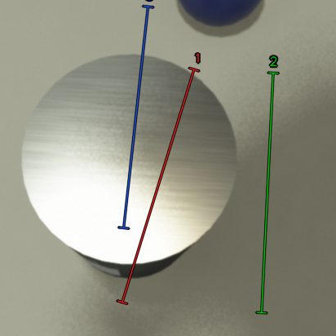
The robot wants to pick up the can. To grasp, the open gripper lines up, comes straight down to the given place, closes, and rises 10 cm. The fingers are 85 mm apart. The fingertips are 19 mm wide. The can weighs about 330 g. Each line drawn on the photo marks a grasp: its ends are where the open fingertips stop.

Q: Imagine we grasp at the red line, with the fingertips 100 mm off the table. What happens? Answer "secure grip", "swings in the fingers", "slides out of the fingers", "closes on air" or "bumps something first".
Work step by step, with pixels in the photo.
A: Open fingertips: (122, 302) and (194, 69)
Way in: clear.
The fingers overlap it by 22 mm from their tips.
Width at the pads: 65 mm
Once gripped, the pads press on it head-on.
Weight: about 330 g
Center of mass: (130, 190), 11 mm horizontally from the middle of where it's gripped
The pads can hold that.
Answer: secure grip
